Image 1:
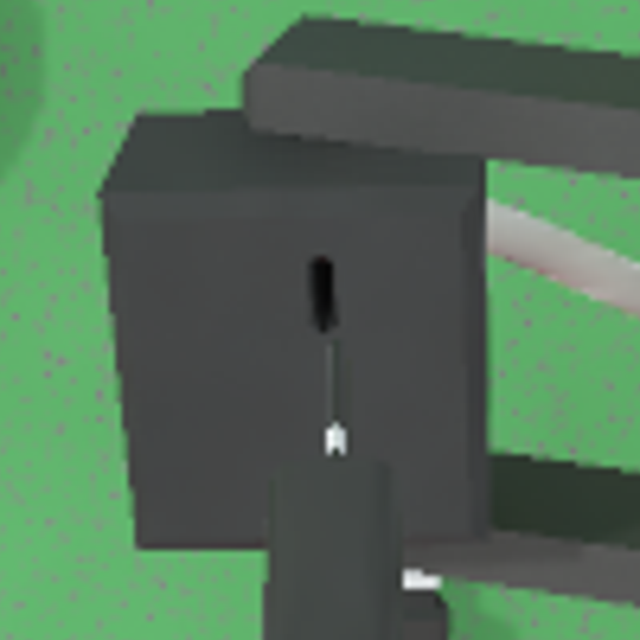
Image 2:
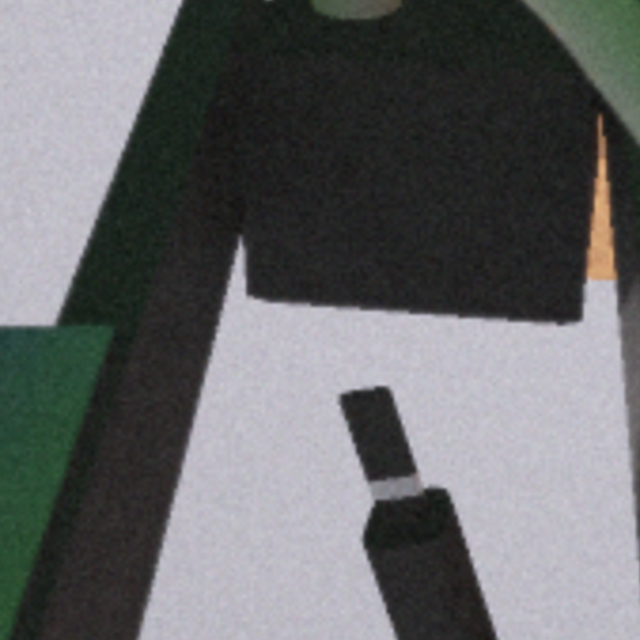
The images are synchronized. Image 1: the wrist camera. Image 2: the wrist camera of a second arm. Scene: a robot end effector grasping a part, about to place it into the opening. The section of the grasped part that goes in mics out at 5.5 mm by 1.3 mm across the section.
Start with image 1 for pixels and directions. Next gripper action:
Swing the part's rear end 5° to the left and 15° toward the viewer, pivoting on its leading end. Shift the part 0.002 m to the left. Then guide it straight in.
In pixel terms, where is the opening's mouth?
[322, 296]
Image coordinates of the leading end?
[339, 369]
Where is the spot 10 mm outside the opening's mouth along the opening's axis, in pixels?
[314, 341]
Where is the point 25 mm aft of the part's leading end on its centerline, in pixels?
[334, 606]
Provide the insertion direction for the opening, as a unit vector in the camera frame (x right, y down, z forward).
[0.02, -0.52, 0.85]
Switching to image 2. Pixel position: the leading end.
[363, 392]
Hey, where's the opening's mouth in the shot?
[363, 243]
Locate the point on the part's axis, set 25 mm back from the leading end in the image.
[431, 590]
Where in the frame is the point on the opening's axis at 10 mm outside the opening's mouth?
[366, 330]
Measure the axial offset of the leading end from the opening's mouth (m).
0.016 m
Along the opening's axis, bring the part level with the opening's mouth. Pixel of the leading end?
[359, 255]
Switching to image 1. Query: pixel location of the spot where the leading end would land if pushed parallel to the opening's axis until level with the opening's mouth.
[350, 296]
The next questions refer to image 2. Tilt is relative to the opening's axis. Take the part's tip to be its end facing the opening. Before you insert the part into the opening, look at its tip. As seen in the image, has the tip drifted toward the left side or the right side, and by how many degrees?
The left side, 15 degrees
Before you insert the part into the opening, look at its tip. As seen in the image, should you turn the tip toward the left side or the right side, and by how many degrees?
The right side, 15 degrees
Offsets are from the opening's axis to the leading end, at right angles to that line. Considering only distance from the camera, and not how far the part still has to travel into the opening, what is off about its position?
It is too close to the camera
